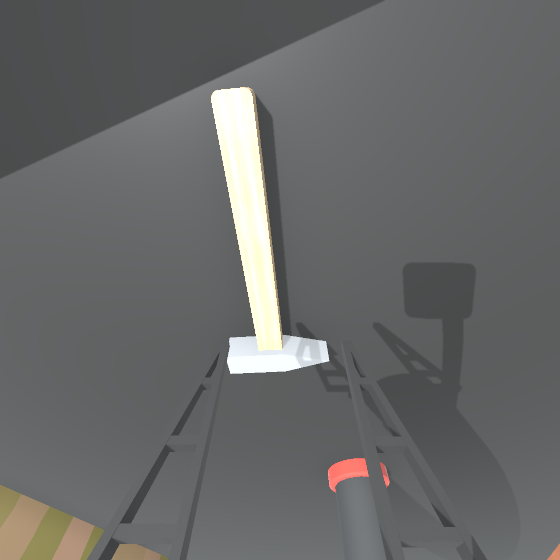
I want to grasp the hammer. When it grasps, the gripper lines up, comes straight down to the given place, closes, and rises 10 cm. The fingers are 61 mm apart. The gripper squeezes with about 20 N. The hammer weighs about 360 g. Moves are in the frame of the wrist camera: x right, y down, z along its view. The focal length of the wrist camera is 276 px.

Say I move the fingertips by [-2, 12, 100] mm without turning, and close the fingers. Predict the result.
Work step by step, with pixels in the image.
Open fingertips: [247, 331] and [315, 331]
Their height above the table: 7 mm
Way in: clear.
The fingers overlap it by 10 mm from their tips.
Width at the pads: 21 mm
Once gripped, the pads press on it head-on.
Weight: about 360 g
Center of mass: [267, 343], 12 mm horizontally from the middle of where it's gripped
The pads can hold that.
Answer: It's held firmly, and lifts cleanly.

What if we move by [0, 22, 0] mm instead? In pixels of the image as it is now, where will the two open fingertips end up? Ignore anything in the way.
[229, 383] and [341, 383]

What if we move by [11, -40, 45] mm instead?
[256, 273] and [342, 272]

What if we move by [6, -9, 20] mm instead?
[244, 321] and [343, 320]

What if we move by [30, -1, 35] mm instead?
[283, 330] and [374, 330]
